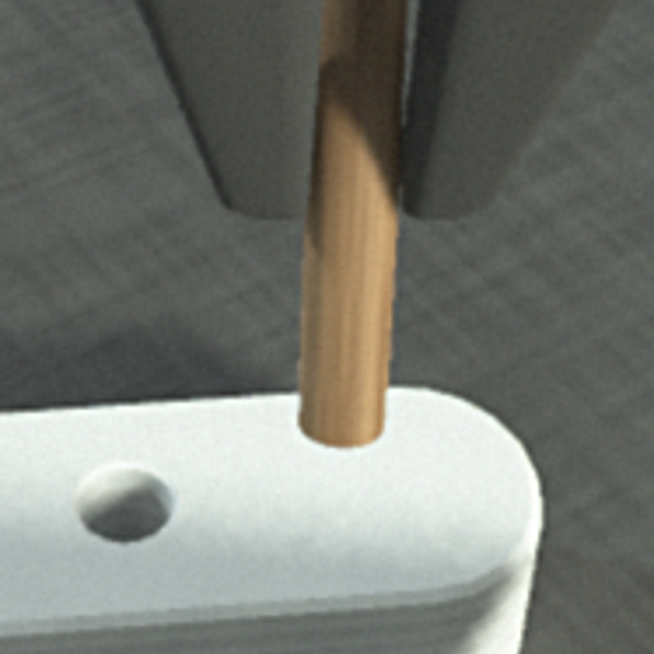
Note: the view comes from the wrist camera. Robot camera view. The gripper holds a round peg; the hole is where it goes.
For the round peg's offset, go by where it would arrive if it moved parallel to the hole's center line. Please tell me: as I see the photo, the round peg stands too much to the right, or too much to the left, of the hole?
Too much to the right
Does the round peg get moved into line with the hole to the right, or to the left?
left
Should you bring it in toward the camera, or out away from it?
Out away from it
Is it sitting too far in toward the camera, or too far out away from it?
Too far in toward the camera
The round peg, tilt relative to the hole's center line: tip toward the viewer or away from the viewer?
Toward
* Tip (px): (341, 424)
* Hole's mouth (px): (125, 501)
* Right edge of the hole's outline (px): (173, 502)
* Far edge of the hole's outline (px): (128, 464)
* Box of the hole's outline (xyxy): [77, 464, 173, 539]
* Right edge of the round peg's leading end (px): (385, 425)
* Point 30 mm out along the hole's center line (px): (114, 132)
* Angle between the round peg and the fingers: 27°
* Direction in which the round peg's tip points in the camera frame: [-0.01, 0.89, 0.46]
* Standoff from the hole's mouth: 9.9 mm
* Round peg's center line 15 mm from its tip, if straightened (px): (355, 235)
